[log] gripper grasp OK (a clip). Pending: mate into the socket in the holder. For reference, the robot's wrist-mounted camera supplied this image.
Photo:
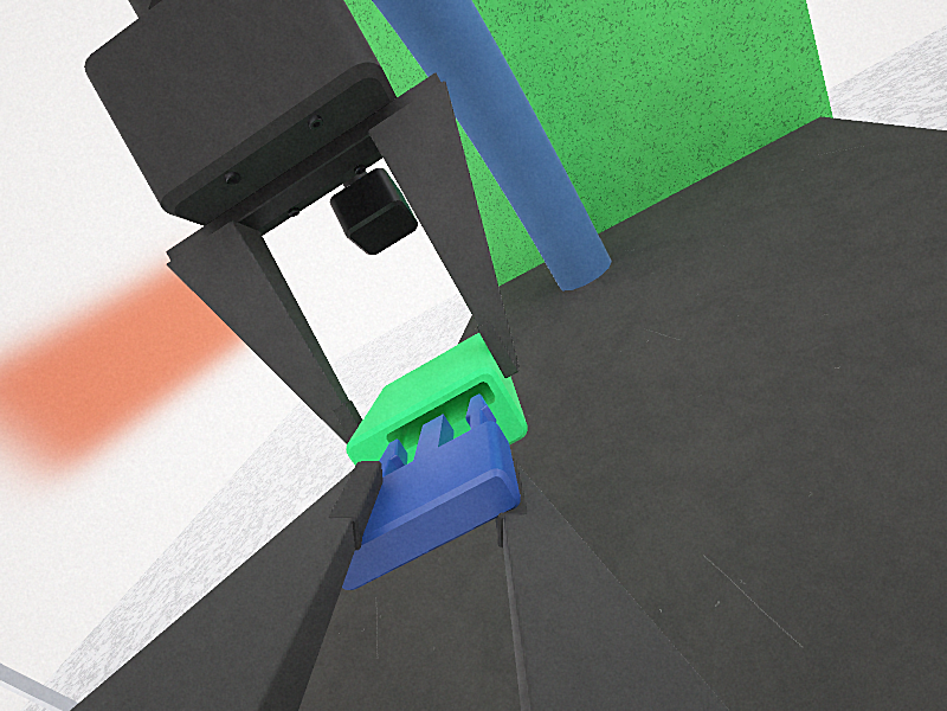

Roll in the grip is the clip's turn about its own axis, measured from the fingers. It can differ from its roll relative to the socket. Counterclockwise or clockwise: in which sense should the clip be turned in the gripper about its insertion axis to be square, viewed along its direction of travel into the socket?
Clockwise
